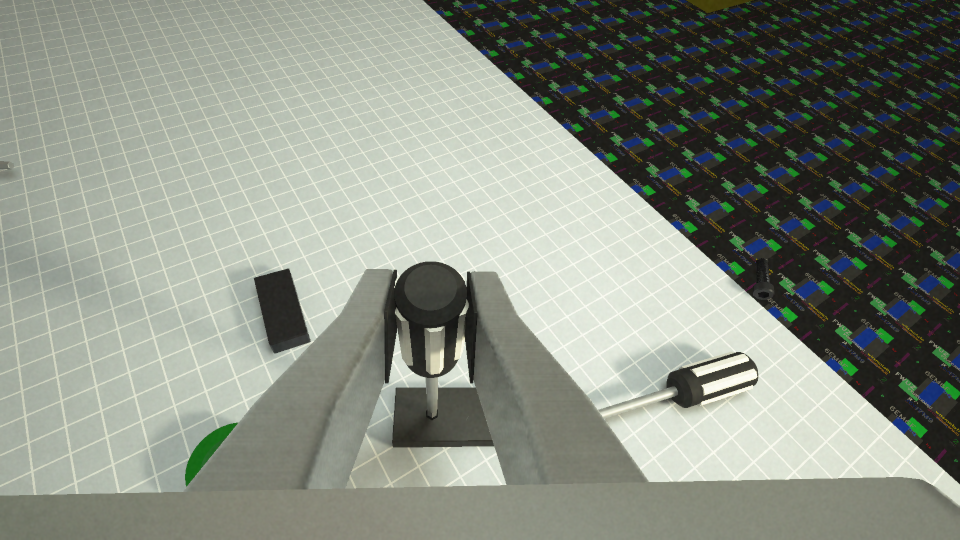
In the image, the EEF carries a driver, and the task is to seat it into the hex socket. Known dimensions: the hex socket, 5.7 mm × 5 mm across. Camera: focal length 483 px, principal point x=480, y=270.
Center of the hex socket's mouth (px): x=432, y=413
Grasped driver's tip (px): x=432, y=412
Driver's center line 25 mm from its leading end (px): x=432, y=398
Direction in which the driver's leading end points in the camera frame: [-0.08, 0.51, 0.85]
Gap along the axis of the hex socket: 1.5 mm
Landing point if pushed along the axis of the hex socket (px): x=432, y=413
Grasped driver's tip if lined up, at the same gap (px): x=432, y=412
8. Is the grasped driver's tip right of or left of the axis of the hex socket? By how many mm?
0.1 mm right
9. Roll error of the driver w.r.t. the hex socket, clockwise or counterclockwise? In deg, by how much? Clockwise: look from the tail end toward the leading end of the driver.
0 deg
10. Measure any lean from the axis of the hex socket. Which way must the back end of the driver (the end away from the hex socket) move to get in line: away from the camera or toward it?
Away from the camera
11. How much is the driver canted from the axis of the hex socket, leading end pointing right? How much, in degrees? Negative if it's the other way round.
+1
